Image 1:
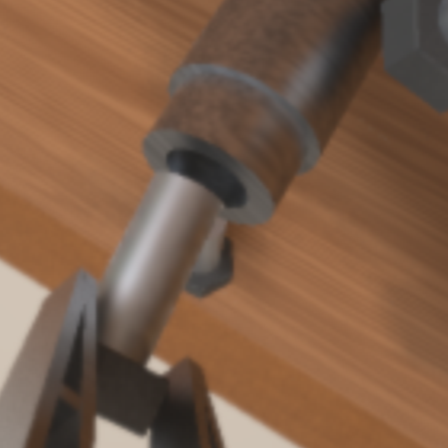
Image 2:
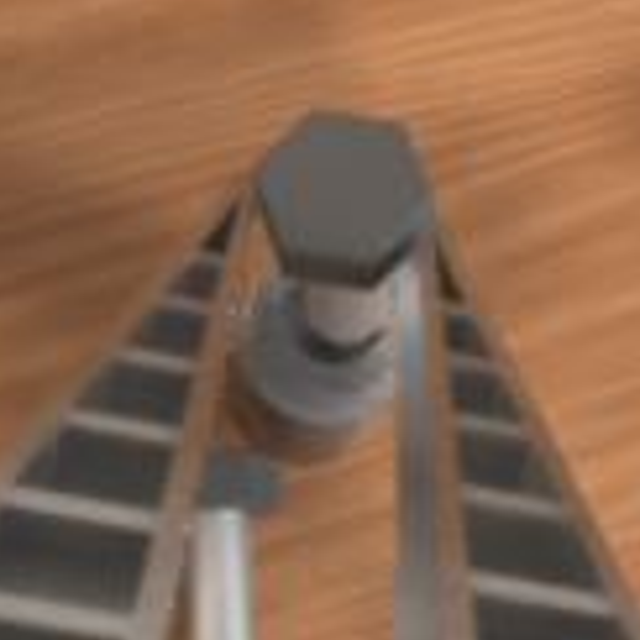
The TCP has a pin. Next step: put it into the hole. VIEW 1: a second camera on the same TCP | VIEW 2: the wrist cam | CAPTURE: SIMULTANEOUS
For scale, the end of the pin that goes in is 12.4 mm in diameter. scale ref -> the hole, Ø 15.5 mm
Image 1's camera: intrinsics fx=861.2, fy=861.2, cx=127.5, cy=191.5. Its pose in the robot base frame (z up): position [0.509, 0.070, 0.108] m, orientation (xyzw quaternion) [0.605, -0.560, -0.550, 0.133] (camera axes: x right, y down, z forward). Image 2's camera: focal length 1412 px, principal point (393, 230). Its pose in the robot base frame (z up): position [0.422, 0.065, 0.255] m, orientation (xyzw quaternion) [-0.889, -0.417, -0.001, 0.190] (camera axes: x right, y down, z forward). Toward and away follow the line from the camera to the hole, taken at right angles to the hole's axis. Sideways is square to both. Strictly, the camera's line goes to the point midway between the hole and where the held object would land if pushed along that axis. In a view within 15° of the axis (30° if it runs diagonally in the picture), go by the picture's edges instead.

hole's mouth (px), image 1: (206, 179)
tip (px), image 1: (188, 190)
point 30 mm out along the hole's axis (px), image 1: (111, 331)
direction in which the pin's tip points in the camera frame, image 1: [0.44, -0.87, 0.22]
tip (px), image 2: (346, 305)
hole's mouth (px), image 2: (334, 314)
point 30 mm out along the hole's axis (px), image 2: (362, 251)
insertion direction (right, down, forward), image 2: [-0.16, 0.34, 0.93]
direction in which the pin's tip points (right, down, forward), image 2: [-0.02, 0.45, 0.89]
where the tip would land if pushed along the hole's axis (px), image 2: (343, 311)
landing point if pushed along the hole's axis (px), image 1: (198, 174)

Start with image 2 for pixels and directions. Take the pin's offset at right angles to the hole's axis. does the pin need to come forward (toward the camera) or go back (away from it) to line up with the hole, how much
forward, 1.1 mm

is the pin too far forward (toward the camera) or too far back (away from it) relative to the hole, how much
too far back, 1.1 mm

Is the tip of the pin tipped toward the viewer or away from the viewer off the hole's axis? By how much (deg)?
toward, 3°

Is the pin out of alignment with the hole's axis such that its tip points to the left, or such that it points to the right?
right

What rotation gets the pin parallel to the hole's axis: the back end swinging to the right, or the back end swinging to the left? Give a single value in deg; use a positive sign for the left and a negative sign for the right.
-10

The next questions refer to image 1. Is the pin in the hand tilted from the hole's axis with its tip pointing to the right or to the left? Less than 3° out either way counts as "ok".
left

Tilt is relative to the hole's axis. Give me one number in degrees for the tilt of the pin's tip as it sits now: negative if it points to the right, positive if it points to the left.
+6°
